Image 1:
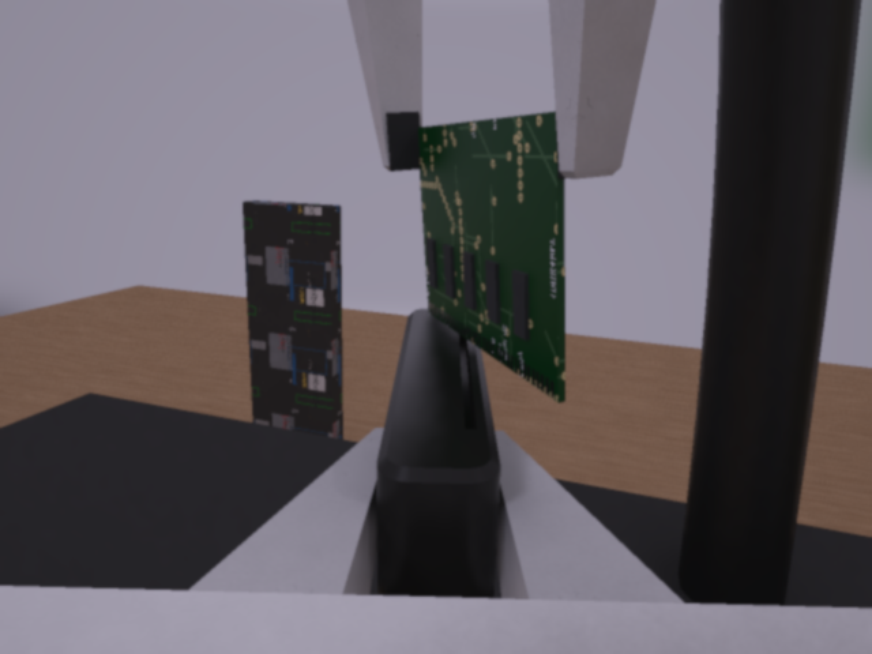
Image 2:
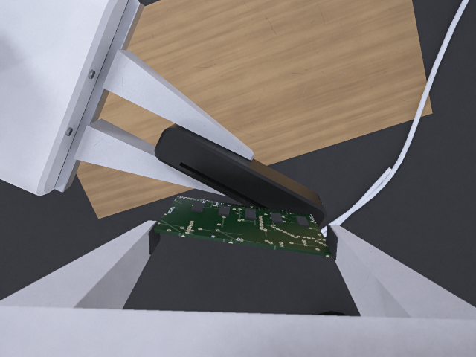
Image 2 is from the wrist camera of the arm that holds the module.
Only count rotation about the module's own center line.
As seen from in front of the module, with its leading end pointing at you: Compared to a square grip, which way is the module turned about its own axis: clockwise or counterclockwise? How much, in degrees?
7 degrees counterclockwise
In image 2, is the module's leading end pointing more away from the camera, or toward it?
Away
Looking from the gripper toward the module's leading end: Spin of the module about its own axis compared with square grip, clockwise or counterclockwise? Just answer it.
Clockwise
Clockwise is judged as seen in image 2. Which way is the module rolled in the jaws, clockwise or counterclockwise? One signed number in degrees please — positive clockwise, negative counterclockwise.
7
